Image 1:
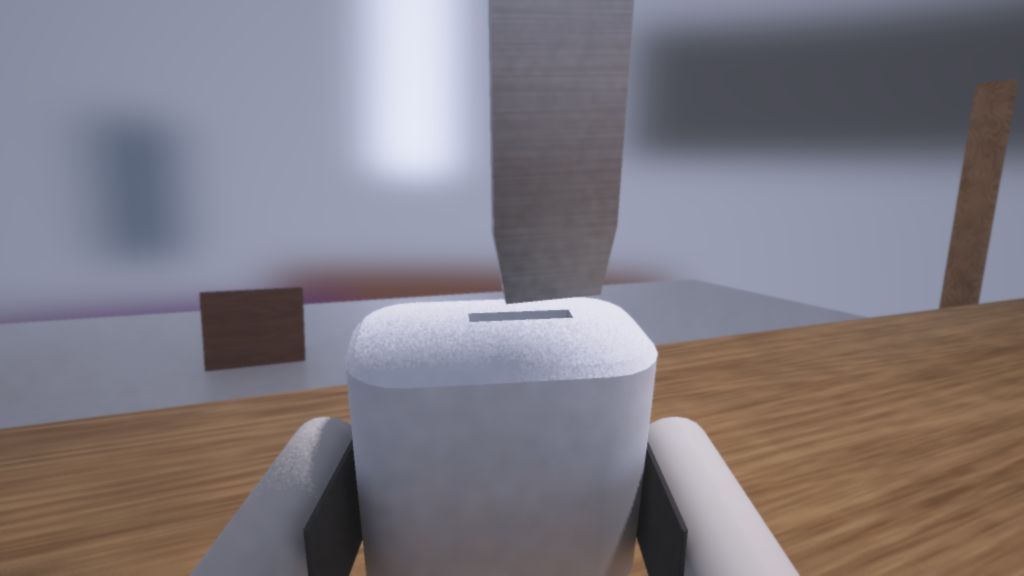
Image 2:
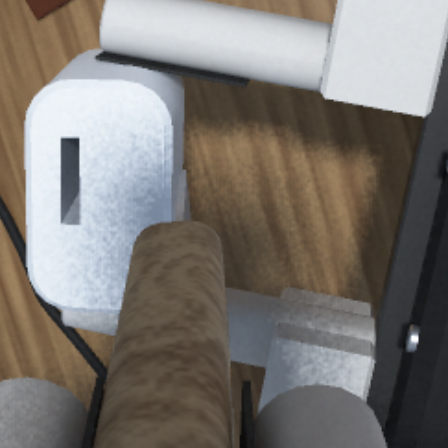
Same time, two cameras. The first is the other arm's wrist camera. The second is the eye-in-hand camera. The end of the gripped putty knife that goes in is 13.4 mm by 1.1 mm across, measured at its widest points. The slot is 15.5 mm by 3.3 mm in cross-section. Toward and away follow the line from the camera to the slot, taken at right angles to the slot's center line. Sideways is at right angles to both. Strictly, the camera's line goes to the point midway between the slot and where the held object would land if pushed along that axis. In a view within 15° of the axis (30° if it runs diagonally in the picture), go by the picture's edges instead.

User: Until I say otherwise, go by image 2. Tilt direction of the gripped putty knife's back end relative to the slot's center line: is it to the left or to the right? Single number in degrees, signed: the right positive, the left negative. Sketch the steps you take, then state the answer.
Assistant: Tip at [187, 201]
50 mm back along its center line: [179, 333]
If it were straight, that would be at [164, 324]
The difference has a component of 16.9 px to the right
At about 8.64 px/mm, that's 16.9 / 8.64 = 2.0 mm
Its back end leans asin(2.0 / 50) = 2° that way, so its tip points to the left
Final answer: +2
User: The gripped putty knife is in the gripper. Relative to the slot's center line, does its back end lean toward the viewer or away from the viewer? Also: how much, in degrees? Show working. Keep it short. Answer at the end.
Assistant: Tip at [187, 201]
50 mm back along its center line: [179, 333]
If it were straight, that would be at [164, 324]
The difference has a component of 2.4 px away from the viewer
At about 8.08 px/mm, that's 2.4 / 8.08 = 0.3 mm
Its back end leans asin(0.3 / 50) = 0° that way
Final answer: 0 degrees
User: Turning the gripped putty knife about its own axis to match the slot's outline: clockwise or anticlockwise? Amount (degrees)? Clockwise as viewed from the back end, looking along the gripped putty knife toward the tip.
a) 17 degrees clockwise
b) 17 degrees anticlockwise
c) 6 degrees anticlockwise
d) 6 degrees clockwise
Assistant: d
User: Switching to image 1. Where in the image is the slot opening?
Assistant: [520, 315]
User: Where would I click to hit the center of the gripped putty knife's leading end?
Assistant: [553, 298]
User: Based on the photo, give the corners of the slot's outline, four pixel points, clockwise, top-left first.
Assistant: [468, 313], [568, 309], [573, 317], [469, 322]
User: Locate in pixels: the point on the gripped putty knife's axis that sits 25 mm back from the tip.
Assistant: [561, 52]
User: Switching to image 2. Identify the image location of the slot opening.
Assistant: [70, 181]
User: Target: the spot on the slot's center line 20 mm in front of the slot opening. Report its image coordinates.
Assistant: [49, 216]
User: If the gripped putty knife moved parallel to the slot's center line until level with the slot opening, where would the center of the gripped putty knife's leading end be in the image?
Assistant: [190, 183]
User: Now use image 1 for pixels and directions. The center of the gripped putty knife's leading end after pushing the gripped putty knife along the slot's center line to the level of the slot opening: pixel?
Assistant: [549, 385]
